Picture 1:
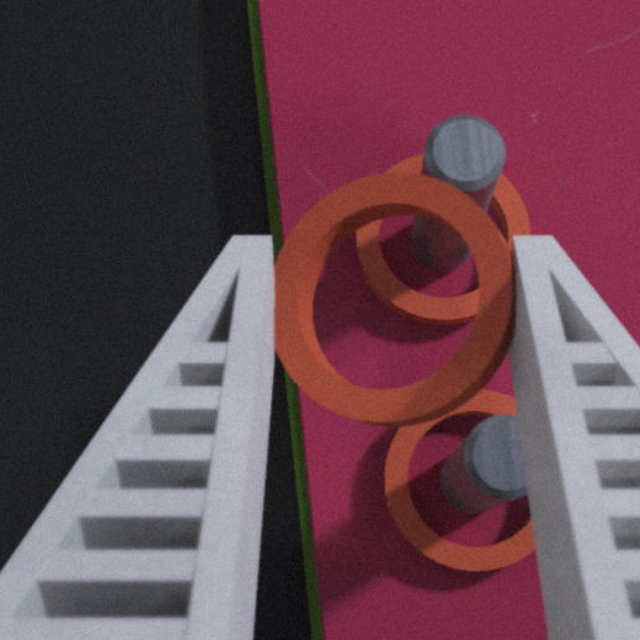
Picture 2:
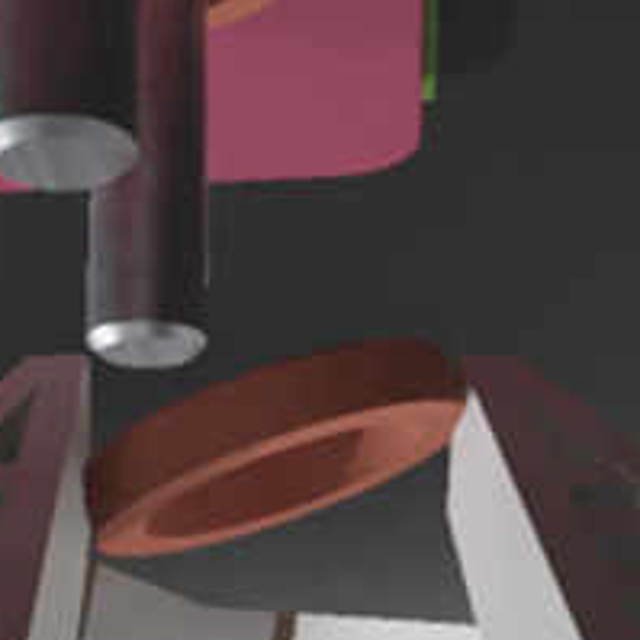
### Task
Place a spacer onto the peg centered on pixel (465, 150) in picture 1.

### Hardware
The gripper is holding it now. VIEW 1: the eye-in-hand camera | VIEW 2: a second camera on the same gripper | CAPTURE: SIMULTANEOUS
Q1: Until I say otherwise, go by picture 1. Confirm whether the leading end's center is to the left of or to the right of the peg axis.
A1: Left
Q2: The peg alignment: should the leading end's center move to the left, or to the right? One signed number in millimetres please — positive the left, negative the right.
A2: -3.3
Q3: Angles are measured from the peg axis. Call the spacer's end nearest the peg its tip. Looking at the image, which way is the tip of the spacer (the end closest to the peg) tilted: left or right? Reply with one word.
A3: right
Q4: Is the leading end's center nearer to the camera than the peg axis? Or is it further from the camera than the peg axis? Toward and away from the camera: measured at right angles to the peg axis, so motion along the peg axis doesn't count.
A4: Nearer
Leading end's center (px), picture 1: (398, 304)
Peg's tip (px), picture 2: (146, 352)
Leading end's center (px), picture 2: (261, 421)
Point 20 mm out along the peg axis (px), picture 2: (143, 607)
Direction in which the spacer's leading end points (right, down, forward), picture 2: [-0.32, -0.90, 0.29]
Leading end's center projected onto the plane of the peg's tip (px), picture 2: (259, 255)
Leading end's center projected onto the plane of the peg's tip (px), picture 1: (395, 326)
